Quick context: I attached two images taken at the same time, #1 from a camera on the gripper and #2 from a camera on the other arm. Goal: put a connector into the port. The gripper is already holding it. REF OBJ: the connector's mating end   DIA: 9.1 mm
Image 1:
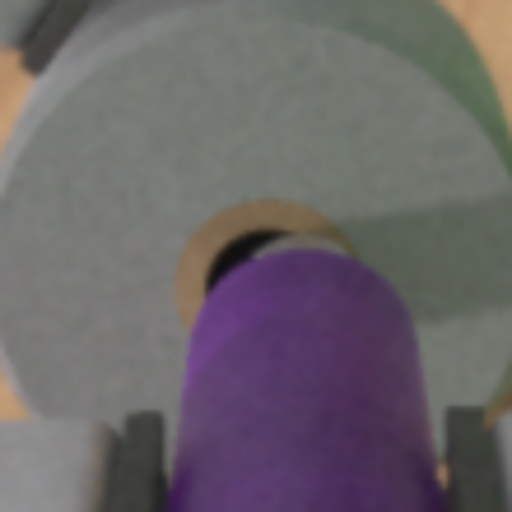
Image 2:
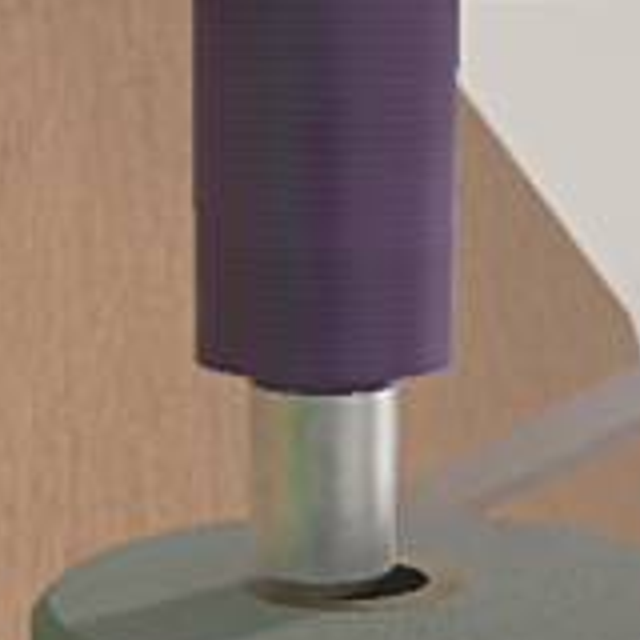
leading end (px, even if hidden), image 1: (302, 288)
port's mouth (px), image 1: (269, 288)
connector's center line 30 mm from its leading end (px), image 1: (305, 456)
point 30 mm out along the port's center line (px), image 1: (263, 474)
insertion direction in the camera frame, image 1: [-0.04, -0.28, 0.96]
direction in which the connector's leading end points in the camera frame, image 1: [-0.04, -0.24, 0.97]
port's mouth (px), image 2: (353, 580)
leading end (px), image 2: (320, 582)
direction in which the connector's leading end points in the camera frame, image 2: [-0.01, 0.97, 0.22]
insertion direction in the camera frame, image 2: [0.01, 0.98, 0.19]
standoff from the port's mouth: 0.3 mm
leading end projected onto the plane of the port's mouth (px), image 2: (321, 586)
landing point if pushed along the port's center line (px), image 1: (302, 286)

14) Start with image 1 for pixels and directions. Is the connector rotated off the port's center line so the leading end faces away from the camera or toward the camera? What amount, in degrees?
away, 2°

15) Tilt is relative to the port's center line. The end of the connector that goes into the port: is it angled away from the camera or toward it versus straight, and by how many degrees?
Away from the camera, 2°

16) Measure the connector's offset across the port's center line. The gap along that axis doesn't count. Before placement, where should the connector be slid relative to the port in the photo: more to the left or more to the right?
It should be slid more to the left.

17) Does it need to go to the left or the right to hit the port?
left
